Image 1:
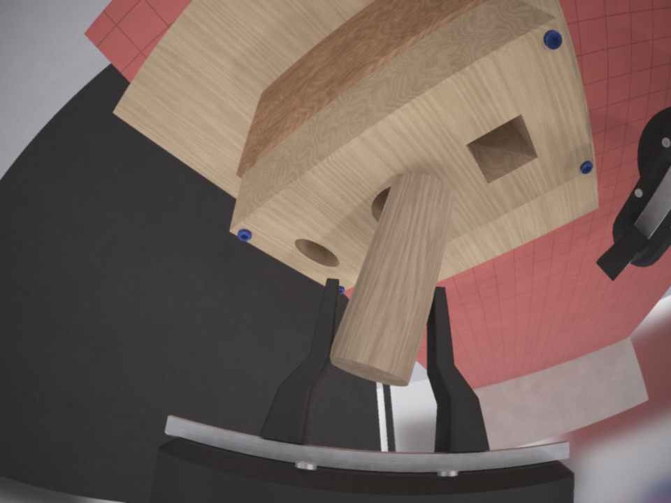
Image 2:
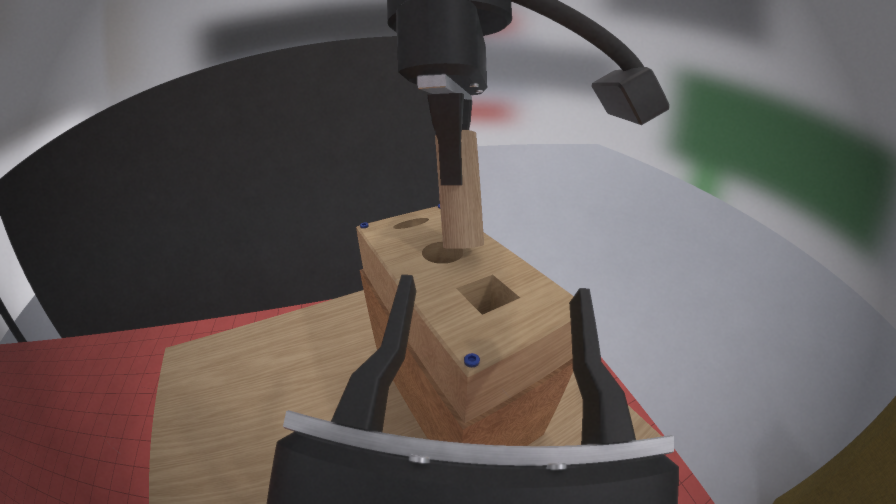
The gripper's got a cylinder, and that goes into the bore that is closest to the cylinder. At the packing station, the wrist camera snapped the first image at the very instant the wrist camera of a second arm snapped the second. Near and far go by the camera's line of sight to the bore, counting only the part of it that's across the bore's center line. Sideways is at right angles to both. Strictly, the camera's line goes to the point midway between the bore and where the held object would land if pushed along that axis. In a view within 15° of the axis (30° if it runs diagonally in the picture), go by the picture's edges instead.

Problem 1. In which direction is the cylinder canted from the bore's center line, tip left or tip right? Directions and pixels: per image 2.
right
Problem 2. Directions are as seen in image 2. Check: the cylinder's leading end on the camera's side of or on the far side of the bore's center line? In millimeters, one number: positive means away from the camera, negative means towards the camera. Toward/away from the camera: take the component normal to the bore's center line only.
-6.5
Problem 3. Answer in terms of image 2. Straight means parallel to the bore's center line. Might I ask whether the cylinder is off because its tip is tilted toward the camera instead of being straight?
Yes
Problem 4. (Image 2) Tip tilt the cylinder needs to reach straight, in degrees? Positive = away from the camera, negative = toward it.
+23.4°
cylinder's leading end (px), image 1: [422, 197]
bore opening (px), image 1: [402, 206]
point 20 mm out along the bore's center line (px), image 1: [410, 243]
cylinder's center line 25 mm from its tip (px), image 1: [407, 250]
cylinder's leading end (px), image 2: [463, 245]
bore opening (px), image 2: [442, 252]
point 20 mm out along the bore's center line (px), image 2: [442, 224]
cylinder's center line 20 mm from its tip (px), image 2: [461, 213]
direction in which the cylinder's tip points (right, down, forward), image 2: [0.07, 0.99, 0.14]
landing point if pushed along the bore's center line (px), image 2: [463, 257]
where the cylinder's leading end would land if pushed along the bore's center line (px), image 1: [417, 182]
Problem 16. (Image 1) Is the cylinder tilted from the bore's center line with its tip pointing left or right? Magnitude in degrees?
23.7° right
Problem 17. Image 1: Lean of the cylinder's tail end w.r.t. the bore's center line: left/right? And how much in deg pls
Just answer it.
23.7° left
